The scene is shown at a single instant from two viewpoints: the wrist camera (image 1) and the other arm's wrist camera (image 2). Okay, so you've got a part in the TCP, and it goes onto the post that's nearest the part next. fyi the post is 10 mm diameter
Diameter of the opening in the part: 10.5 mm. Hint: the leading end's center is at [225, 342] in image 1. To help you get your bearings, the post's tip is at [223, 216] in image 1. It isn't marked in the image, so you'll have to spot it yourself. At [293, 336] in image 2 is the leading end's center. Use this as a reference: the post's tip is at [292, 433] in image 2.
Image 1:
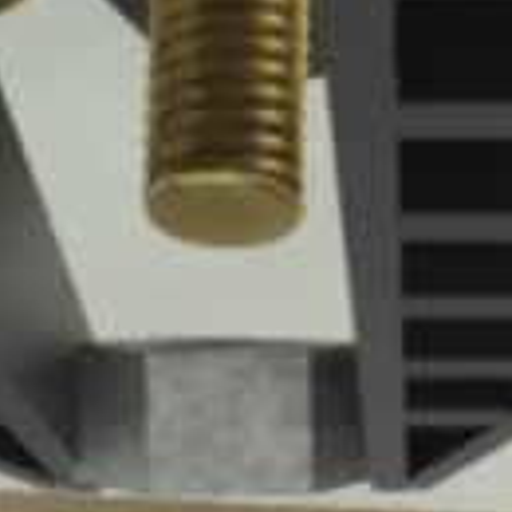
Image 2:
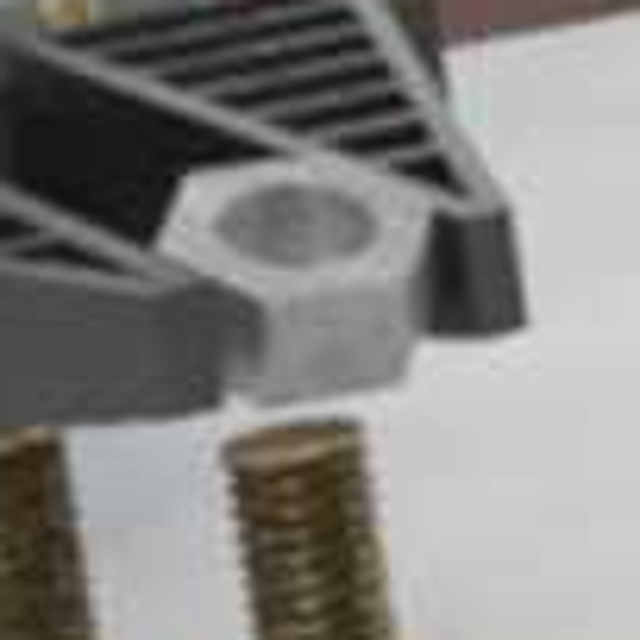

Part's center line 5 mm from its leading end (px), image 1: [226, 424]
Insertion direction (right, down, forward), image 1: [0.00, -0.97, 0.23]
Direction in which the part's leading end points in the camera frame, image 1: [0.01, -0.98, -0.19]
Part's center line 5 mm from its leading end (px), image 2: [295, 271]
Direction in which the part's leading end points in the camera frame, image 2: [-0.12, 0.89, 0.45]
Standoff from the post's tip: 7 mm
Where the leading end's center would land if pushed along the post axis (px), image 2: [310, 439]
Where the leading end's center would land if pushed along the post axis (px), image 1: [227, 237]
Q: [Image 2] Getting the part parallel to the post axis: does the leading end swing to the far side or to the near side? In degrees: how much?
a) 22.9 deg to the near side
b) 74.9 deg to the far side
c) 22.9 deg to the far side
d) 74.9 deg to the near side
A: a
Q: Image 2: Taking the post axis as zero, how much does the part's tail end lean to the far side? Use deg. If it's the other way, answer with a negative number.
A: -22.9
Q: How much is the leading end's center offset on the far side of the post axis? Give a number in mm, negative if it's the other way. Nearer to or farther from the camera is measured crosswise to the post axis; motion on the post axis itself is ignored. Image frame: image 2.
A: -3
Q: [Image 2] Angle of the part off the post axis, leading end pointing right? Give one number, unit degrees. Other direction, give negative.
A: -8.8
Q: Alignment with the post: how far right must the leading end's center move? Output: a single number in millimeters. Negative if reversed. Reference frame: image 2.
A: -1
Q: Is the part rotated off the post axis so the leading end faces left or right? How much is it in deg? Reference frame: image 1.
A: 2.3 deg left
